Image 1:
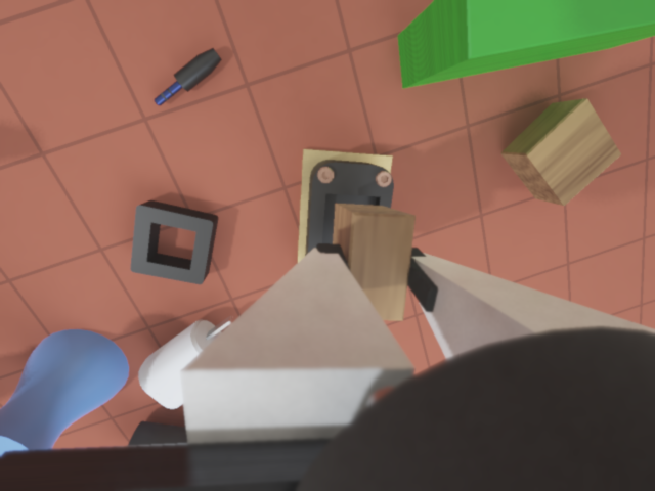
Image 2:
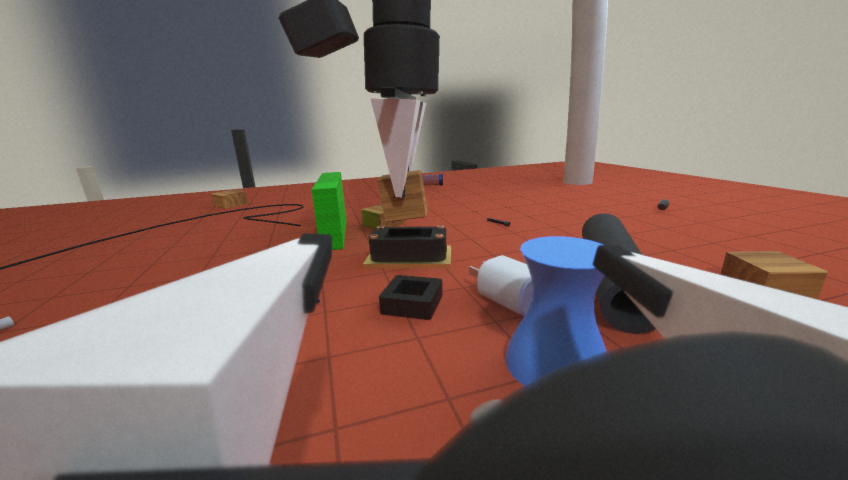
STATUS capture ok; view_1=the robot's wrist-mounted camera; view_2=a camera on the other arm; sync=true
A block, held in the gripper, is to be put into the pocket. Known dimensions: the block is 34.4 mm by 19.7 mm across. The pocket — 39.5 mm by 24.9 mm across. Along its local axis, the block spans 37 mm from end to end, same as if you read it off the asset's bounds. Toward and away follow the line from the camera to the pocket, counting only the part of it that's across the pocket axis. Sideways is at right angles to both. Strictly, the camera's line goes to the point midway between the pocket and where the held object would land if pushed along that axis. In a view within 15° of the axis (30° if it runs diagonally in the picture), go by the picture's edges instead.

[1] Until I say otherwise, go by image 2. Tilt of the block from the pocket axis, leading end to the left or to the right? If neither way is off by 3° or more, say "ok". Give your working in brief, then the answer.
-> Leading end at (407, 216)
10 mm back along its center line: (405, 205)
If it were straight, that would be at (406, 205)
The difference has a component of 1.4 px to the left
At about 1.18 px/mm, that's 1.4 / 1.18 = 1.2 mm
Its rear end leans asin(1.2 / 10) = 7° that way, so its leading end points to the right
=> right
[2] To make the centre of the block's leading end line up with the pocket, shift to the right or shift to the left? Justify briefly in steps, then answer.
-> Leading end at (407, 216), pocket at (409, 232)
Gap along the axis ≈ 14.4 mm
Pushed straight in, it lands at (407, 232)
Its miss has a component of 1.2 px to the left
Scale that way ≈ 1.15 px/mm
Offset = 1.2 / 1.15 = 1.0 mm
=> right
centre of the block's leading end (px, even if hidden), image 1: (355, 245)
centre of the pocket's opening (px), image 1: (349, 237)
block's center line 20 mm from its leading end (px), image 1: (366, 256)
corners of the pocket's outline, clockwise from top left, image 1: (325, 193), (380, 196), (370, 277), (319, 275)
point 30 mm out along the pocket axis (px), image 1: (362, 261)
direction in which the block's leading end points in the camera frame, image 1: [-0.12, -0.21, 0.97]
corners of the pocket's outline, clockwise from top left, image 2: (389, 228), (432, 228), (430, 237), (384, 237)
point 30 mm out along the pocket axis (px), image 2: (407, 198)
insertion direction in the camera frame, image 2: [0.04, 0.95, 0.32]
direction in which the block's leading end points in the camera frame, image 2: [0.15, 0.94, 0.31]
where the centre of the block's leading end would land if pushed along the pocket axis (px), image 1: (349, 235)
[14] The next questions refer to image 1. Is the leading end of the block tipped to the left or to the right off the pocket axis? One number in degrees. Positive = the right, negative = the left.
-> -4
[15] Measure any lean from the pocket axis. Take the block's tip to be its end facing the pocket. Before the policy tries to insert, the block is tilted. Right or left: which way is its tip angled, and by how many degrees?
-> Left, 4 degrees
